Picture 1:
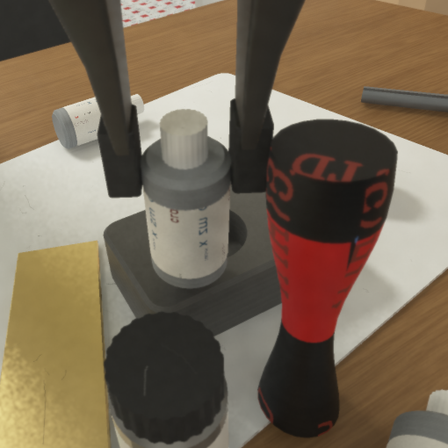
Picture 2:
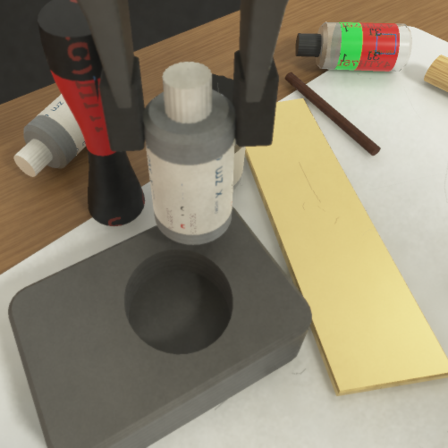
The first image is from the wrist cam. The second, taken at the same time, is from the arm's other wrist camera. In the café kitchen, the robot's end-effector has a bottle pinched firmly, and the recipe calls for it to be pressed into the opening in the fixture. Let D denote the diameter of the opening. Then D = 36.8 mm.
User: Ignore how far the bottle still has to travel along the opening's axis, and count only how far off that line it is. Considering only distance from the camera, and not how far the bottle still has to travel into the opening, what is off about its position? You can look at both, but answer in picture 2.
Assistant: It is too far from the camera

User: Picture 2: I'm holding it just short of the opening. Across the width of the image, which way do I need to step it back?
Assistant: To the left.

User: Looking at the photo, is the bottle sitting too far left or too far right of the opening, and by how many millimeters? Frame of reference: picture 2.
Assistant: Too far right, 6 mm

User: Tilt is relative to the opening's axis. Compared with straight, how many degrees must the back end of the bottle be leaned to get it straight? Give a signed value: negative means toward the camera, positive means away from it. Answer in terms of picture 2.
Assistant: -6°

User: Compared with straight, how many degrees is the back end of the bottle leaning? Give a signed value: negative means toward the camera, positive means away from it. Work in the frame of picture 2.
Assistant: +6°
